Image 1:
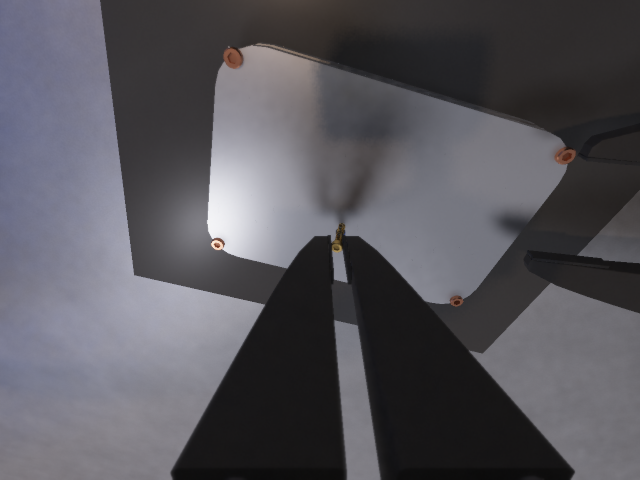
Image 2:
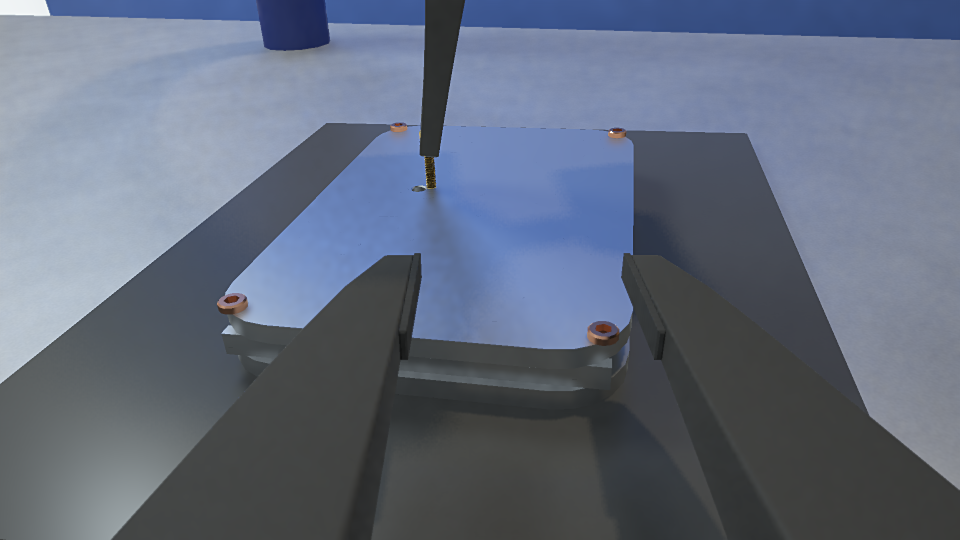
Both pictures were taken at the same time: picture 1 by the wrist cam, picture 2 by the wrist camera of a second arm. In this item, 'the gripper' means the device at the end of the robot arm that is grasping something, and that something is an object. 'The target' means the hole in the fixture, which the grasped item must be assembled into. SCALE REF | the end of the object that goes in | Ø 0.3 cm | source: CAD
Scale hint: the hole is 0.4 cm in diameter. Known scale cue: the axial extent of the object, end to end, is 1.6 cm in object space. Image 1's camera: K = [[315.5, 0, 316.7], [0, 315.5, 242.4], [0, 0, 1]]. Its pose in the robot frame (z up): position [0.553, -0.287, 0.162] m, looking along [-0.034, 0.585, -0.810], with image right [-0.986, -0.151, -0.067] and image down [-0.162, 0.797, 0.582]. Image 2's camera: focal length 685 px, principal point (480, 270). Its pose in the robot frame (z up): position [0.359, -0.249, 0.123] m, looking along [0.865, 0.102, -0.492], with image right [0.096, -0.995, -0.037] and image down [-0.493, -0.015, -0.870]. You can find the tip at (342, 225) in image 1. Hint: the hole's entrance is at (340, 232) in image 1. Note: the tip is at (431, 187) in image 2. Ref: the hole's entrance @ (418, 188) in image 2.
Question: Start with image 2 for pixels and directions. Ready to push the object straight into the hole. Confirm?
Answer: No. Swing the object's tail end 7.3 deg toward the viewer, pivoting on its tip. Move the object 4 mm to the left and 1 mm away from the viewer. Then push it straight in.
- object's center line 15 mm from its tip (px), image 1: (337, 246)
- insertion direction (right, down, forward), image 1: [0.07, -0.58, 0.81]
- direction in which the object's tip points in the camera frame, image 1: [0.19, -0.57, 0.80]
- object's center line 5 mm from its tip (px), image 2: (430, 170)
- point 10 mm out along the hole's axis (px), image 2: (415, 155)
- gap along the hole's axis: 0 mm
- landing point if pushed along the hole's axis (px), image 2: (431, 188)
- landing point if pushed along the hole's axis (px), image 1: (342, 225)
